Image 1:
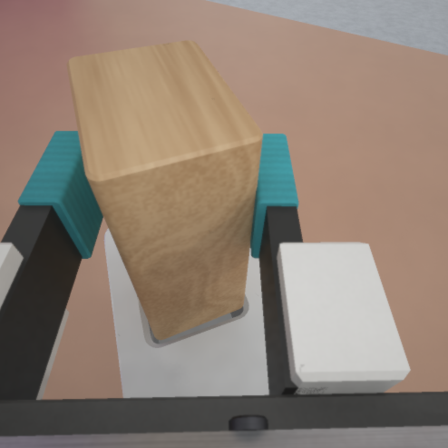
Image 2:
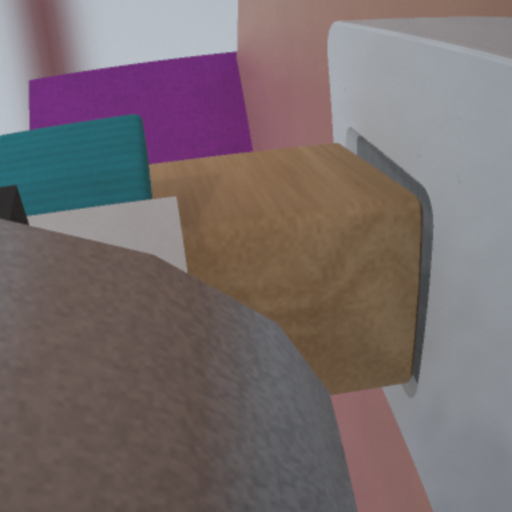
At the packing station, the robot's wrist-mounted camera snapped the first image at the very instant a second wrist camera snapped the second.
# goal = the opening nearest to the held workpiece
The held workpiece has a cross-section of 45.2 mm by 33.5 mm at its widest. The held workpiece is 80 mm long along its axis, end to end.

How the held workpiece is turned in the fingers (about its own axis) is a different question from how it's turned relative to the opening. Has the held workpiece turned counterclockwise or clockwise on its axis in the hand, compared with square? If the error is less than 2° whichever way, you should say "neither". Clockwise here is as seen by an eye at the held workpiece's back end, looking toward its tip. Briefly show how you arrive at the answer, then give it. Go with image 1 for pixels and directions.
Across its tip, its midline runs from (143, 285) to (222, 257)
Square in the fingers, that would run from (143, 271) to (224, 270)
So it's rolled about 22° counterclockwise
=> Counterclockwise
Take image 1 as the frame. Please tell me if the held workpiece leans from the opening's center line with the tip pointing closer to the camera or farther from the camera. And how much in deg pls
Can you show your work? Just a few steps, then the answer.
Tip at (184, 270)
50 mm back along its center line: (169, 184)
If it were straight, that would be at (167, 179)
The difference has a component of 5.6 px closer to the camera
At about 2.39 px/mm, that's 5.6 / 2.39 = 2.3 mm
Its back end leans asin(2.3 / 50) = 3° that way, so its tip points farther from the camera
=> Farther, 3°
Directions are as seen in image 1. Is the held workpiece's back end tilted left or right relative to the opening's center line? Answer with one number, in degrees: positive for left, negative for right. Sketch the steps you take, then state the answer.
Tip at (184, 270)
50 mm back along its center line: (169, 184)
If it were straight, that would be at (167, 179)
The difference has a component of 0.8 px right
At about 3.54 px/mm, that's 0.8 / 3.54 = 0.2 mm
Its back end leans asin(0.2 / 50) = 0° that way
=> 0
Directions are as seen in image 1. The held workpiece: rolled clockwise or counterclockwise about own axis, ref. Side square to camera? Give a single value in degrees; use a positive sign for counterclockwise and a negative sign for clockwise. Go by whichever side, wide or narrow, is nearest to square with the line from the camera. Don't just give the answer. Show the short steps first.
Across its tip, its midline runs from (143, 285) to (222, 257)
Square to the camera, that would run from (142, 279) to (223, 262)
So it's rolled about 8° counterclockwise
=> 8
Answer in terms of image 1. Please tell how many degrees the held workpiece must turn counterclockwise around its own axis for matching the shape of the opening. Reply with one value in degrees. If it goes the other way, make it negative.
-2
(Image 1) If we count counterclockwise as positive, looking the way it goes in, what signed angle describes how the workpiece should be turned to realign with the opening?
-2°
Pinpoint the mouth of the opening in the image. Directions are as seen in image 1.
(184, 272)
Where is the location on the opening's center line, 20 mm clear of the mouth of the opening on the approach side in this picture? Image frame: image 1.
(179, 242)
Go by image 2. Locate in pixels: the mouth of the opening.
(380, 249)
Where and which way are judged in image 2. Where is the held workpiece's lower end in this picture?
(374, 249)
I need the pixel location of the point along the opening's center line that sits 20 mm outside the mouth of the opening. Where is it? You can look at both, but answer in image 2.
(280, 259)
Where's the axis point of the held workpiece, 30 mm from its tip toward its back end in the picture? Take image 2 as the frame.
(223, 268)
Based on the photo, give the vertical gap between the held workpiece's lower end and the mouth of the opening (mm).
1.2 mm
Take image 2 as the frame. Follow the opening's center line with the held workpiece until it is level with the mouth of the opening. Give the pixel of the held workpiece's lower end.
(380, 249)
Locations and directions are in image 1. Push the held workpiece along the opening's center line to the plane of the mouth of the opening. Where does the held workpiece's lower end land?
(184, 272)
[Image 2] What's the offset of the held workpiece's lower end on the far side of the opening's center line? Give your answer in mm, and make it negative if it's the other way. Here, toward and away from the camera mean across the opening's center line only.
0.0
